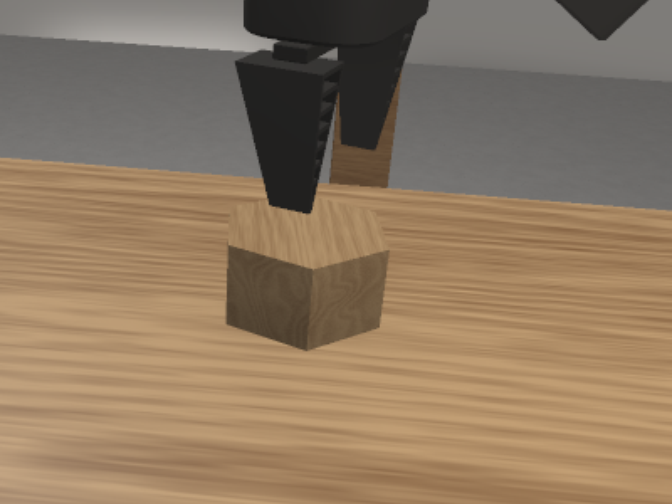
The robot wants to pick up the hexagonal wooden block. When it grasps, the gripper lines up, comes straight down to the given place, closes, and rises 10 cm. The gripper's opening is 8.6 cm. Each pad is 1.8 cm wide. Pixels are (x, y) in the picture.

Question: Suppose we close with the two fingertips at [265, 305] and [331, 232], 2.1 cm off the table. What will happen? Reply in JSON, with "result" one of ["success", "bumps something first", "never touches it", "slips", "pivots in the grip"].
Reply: {"result": "success"}
